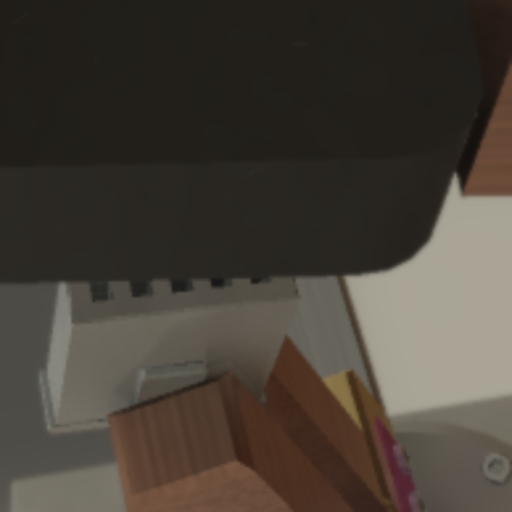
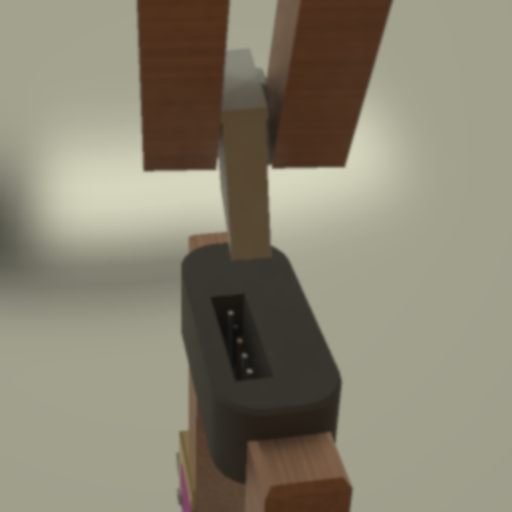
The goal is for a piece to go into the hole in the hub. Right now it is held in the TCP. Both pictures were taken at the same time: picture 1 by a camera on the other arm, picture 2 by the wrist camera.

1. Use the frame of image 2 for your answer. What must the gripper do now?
Swing the piece's tail end 4 deg right, pivoting on its leading end. Twist it 7 deg counterclockwise, as seen from its tail end. Then push it straight in.
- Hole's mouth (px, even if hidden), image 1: [201, 133]
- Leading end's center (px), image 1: [180, 281]
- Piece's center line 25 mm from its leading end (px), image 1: [153, 382]
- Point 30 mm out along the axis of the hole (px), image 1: [176, 302]
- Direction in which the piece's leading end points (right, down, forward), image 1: [0.03, -0.54, -0.84]
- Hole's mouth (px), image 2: [240, 334]
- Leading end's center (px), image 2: [244, 221]
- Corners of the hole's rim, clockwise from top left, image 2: [209, 296], [244, 293], [274, 377], [235, 381]
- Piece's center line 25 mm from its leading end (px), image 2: [237, 93]
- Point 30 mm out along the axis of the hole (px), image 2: [244, 201]
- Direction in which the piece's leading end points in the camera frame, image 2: [0.09, 0.90, 0.43]
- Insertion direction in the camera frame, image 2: [0.01, 0.89, 0.46]
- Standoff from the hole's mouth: 0.0258 m
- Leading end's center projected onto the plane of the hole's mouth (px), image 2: [240, 335]
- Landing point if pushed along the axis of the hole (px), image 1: [203, 133]
